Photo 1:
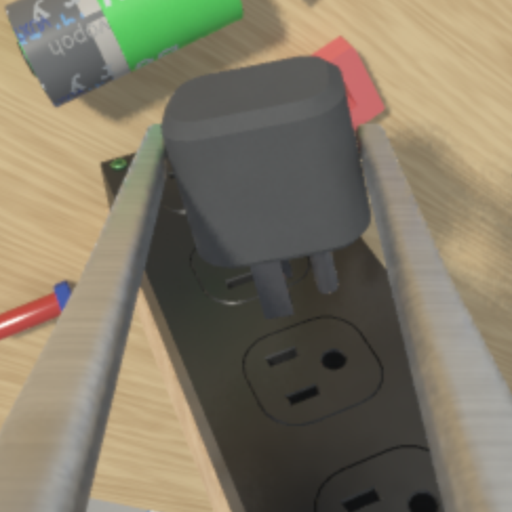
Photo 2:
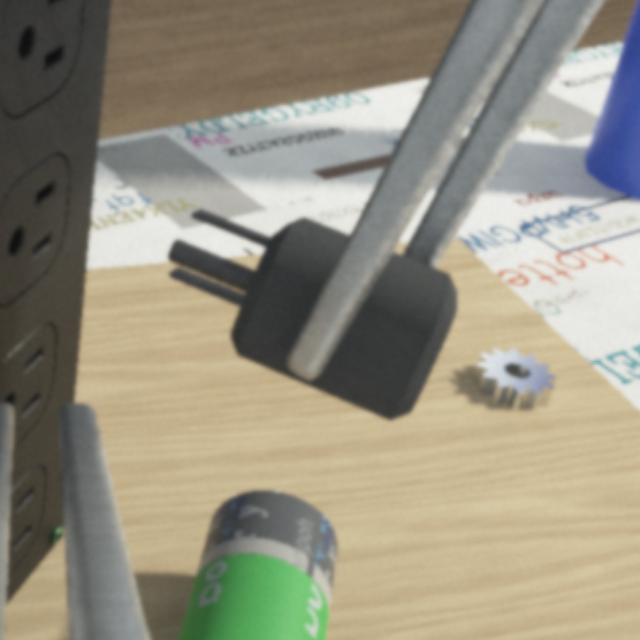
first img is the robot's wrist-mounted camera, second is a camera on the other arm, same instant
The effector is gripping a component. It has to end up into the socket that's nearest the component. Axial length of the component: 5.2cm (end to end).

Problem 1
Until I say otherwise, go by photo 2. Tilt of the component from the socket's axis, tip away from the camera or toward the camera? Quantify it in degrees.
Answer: toward, 9°
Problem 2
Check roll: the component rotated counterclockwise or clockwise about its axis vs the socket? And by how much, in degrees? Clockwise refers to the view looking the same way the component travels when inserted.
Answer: clockwise, 22°
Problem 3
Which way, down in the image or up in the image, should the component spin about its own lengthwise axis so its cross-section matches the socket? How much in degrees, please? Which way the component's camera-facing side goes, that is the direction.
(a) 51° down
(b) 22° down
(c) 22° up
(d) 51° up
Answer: b
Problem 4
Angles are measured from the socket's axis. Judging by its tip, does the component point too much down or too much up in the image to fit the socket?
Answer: up
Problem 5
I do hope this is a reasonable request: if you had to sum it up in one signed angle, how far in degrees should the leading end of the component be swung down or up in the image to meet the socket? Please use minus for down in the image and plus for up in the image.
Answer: -4°
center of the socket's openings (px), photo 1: (312,367)
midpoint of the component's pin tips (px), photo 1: (302,292)
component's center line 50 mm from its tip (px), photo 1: (251,95)
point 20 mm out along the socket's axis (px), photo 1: (307,308)
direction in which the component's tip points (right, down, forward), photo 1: [0.22, 0.90, 0.39]
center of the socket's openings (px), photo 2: (31,229)
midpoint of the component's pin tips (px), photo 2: (177,245)
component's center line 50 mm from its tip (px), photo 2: (425,346)
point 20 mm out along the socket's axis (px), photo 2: (117,259)
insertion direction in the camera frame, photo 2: [-0.86, -0.31, 0.39]
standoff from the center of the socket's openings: 31.1 mm
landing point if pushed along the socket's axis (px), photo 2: (40,200)
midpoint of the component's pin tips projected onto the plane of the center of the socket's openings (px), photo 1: (310,388)
